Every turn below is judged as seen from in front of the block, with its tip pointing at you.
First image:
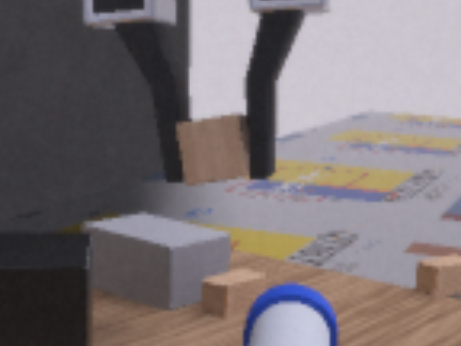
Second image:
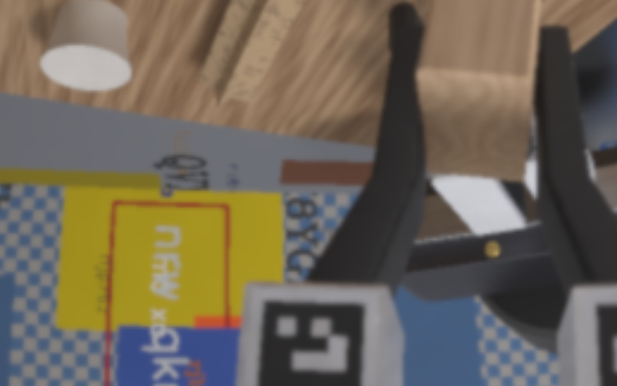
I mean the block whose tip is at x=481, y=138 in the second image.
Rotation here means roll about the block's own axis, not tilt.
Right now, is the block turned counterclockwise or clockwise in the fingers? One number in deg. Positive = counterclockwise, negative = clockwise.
6
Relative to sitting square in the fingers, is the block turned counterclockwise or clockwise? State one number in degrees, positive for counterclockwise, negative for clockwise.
6
